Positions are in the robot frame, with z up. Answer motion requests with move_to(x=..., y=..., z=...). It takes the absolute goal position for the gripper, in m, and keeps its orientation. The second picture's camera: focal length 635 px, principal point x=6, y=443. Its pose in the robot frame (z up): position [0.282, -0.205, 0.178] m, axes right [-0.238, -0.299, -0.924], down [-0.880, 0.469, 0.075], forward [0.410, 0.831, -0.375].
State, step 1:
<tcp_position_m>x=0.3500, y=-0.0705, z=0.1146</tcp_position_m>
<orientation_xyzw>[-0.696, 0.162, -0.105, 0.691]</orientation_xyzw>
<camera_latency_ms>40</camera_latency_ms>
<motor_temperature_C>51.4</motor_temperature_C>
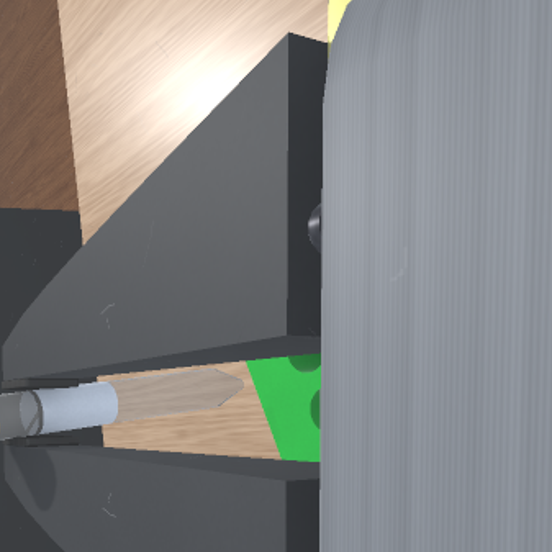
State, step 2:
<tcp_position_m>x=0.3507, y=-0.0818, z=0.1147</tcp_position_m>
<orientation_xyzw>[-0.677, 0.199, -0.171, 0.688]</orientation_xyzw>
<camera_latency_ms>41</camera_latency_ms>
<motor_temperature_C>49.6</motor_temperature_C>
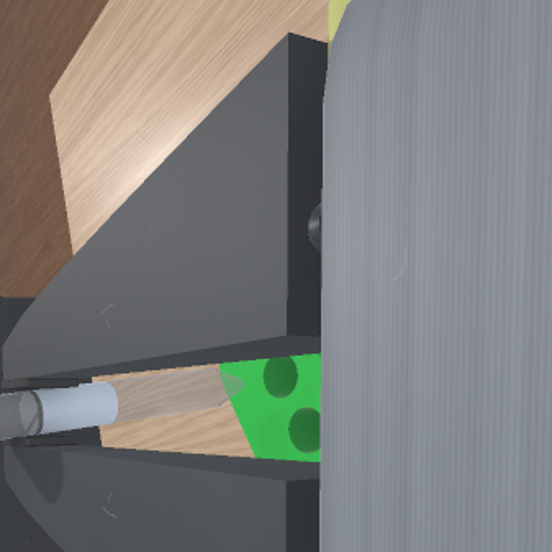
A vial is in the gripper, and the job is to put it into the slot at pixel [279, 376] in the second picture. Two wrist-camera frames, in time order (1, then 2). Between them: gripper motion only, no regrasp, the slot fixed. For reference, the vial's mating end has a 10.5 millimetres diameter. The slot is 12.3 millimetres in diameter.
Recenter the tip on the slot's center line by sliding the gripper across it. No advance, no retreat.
move_to(x=0.3514, y=-0.0840, z=0.1147)
